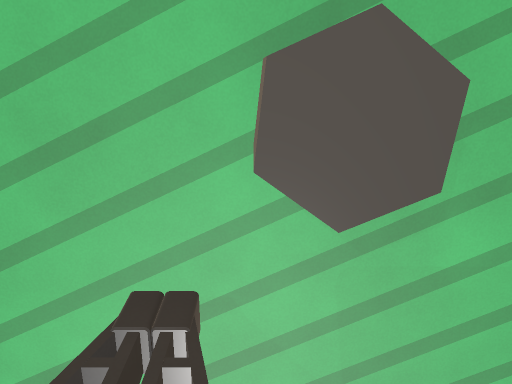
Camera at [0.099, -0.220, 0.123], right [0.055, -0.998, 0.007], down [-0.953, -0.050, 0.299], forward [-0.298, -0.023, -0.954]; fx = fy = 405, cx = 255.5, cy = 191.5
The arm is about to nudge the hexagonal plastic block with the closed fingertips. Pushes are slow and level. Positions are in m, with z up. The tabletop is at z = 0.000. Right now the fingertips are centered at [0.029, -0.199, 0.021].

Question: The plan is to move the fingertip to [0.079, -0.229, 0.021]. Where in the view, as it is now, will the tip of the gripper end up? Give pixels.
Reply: [280, 149]

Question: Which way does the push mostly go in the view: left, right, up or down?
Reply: up

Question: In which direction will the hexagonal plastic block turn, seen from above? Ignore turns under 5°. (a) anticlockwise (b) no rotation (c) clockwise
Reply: c

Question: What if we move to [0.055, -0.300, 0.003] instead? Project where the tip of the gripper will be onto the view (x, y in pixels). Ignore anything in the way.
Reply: [494, 223]
